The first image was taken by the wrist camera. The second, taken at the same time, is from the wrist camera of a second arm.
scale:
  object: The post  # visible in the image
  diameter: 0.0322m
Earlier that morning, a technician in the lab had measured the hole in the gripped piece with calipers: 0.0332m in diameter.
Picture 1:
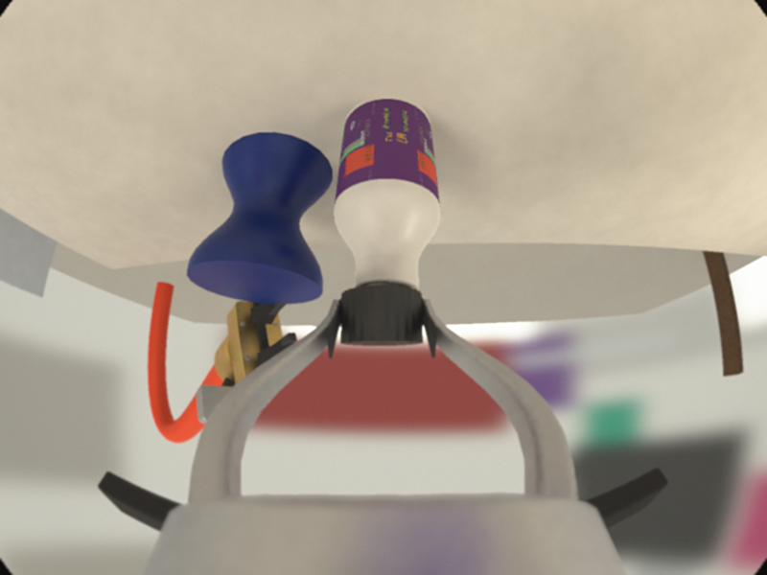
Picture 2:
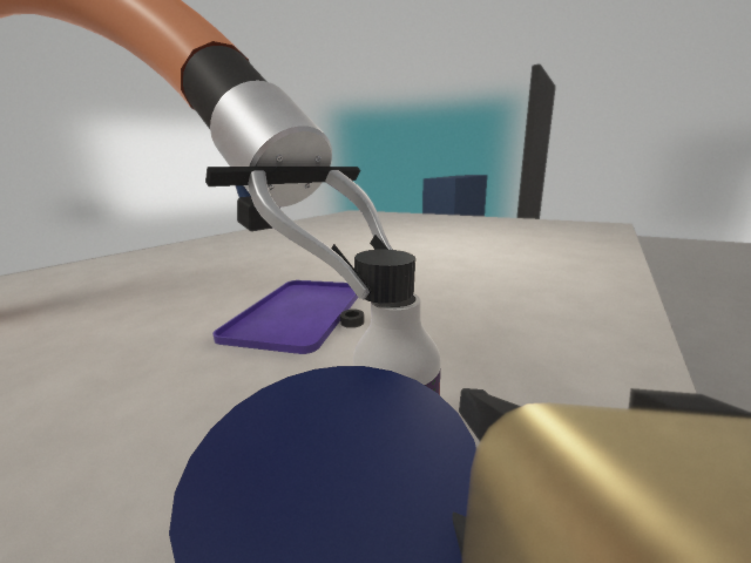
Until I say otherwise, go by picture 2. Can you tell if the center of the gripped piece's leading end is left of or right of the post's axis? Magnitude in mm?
7 mm left
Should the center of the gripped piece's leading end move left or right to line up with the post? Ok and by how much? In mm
7 mm right
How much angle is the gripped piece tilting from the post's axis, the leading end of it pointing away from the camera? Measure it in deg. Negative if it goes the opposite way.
+1
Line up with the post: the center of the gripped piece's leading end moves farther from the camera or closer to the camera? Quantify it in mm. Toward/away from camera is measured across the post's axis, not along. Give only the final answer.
3 mm closer
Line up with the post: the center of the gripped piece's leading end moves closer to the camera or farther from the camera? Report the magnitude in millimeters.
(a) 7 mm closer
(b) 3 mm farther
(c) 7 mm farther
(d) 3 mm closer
d
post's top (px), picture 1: (386, 290)
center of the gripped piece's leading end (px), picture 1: (381, 295)
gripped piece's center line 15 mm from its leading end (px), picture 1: (381, 326)
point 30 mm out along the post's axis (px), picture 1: (386, 350)
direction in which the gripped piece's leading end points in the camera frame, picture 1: [-0.01, -0.97, 0.25]
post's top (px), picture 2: (395, 298)
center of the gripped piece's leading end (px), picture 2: (384, 291)
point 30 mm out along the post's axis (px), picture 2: (394, 253)
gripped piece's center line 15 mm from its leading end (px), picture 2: (384, 269)
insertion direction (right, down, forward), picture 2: [0.04, 0.95, 0.30]
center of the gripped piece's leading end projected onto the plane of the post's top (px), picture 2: (384, 297)
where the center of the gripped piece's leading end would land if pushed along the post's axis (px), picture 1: (381, 286)
